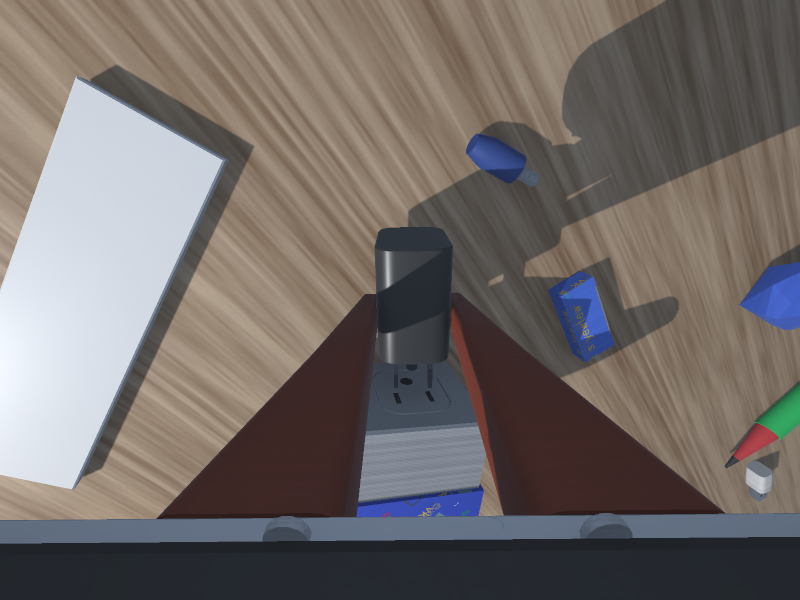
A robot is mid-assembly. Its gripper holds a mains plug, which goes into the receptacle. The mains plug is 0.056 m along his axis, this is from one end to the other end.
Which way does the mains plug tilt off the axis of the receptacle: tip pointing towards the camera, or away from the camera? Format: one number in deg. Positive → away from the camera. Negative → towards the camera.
2.6
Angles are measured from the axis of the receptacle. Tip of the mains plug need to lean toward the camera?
Yes
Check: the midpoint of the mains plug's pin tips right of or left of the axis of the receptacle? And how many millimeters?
0 mm
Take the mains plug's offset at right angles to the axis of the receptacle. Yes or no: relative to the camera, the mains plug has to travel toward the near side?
Yes
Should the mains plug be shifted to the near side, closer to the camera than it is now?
Yes
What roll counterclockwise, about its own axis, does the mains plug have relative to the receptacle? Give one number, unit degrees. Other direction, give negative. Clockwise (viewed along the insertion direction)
-13.1
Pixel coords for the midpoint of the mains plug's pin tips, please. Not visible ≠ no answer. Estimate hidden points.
(412, 376)
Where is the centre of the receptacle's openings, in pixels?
(410, 389)
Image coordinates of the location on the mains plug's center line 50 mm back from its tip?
(412, 252)
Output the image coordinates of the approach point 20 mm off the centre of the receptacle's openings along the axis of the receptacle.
(415, 343)
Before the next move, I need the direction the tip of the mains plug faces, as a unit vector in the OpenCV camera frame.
[0.02, 0.93, 0.37]
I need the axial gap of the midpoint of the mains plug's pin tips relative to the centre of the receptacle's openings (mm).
3 mm
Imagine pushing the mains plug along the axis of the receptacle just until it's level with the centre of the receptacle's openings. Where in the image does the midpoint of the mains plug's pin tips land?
(411, 383)
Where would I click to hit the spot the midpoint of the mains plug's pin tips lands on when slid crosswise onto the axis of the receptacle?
(411, 382)
